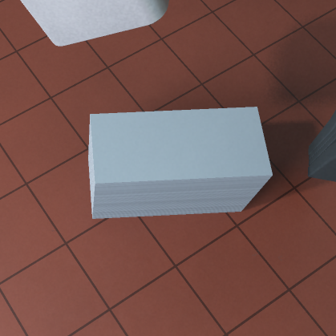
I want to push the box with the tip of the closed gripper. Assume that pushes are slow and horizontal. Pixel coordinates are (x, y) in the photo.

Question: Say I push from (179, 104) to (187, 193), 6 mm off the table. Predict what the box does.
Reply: It slides, and turns clockwise by about 45° (seen from above).
